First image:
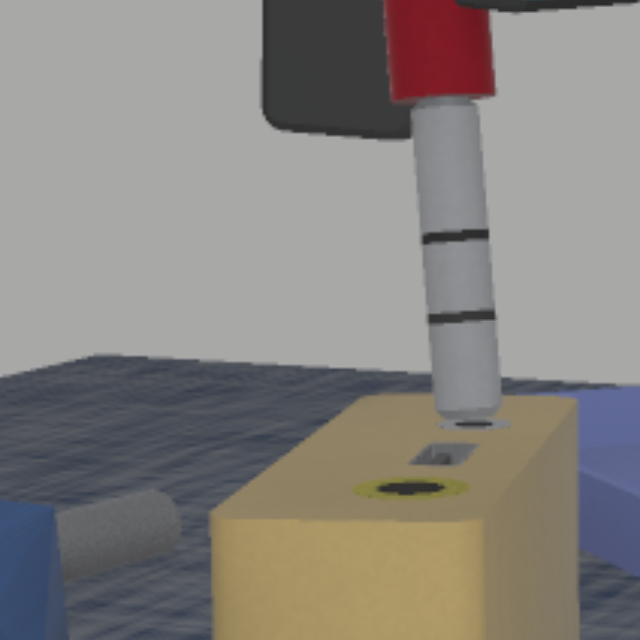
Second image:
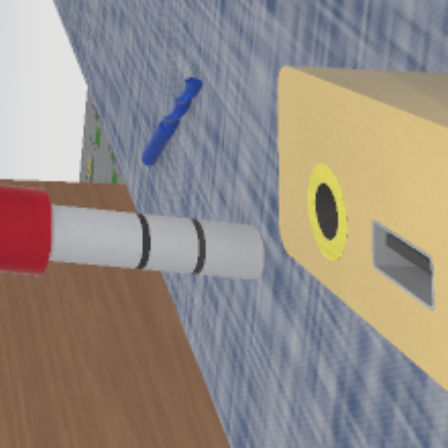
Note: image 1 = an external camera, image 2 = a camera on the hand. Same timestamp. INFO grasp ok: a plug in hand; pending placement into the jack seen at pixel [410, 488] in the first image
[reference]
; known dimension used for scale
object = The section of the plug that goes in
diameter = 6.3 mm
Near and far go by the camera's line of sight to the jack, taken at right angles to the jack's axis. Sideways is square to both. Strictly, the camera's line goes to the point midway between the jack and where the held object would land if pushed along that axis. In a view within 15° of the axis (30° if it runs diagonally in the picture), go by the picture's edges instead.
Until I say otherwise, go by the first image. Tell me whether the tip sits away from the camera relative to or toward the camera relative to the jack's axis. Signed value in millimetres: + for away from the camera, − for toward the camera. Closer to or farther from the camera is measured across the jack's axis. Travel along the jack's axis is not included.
-4.9
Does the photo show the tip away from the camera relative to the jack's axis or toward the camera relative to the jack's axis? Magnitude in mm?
Toward, 4.9 mm
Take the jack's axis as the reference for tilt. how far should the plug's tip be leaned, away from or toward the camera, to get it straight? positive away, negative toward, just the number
+7.4°
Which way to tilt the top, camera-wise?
Toward the camera.
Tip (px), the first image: [469, 418]
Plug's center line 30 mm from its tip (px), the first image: [443, 98]
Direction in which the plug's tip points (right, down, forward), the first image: [0.08, 1.00, 0.01]
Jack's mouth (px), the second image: [326, 211]
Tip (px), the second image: [258, 252]
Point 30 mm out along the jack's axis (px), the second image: [98, 202]
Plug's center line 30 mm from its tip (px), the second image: [40, 231]
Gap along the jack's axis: 7.5 mm
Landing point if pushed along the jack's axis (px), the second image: [314, 254]
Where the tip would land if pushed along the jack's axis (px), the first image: [470, 497]
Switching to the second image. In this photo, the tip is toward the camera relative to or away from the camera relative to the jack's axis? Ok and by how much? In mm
Away, 5.5 mm
